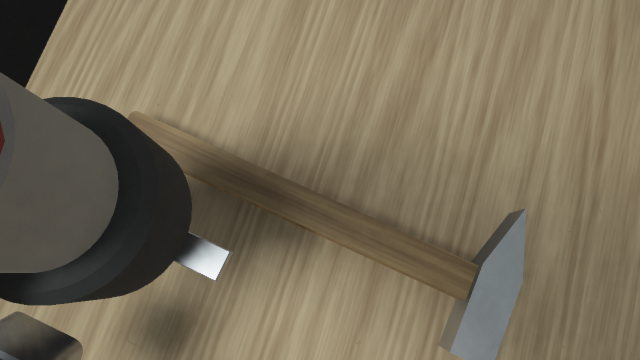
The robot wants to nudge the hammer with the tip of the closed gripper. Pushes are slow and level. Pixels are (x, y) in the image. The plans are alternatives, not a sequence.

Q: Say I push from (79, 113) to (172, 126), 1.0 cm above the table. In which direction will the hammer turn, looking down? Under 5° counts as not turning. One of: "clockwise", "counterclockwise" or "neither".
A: neither

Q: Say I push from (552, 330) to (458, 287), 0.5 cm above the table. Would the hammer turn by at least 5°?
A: No.

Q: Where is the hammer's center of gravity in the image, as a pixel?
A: (457, 282)

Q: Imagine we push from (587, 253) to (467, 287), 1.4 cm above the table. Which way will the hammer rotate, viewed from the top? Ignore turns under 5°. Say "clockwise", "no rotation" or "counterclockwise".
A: no rotation

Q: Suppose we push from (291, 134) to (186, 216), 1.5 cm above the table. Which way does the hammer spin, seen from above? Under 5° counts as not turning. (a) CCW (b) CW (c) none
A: a

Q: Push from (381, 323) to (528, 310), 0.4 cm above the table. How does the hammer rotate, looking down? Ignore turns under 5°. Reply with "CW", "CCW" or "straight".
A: CCW

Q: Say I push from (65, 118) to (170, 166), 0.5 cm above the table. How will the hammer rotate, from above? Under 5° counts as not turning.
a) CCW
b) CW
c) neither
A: c

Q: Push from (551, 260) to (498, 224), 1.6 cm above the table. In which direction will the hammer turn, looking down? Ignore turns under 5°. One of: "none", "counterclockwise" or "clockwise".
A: counterclockwise

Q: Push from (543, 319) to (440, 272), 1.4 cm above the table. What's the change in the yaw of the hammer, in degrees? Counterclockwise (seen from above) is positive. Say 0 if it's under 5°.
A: 0

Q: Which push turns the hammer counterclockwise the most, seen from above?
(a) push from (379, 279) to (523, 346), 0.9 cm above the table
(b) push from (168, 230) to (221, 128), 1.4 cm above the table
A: (a)

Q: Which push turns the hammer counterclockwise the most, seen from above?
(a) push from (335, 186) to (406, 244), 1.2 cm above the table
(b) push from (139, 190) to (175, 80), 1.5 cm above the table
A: (a)
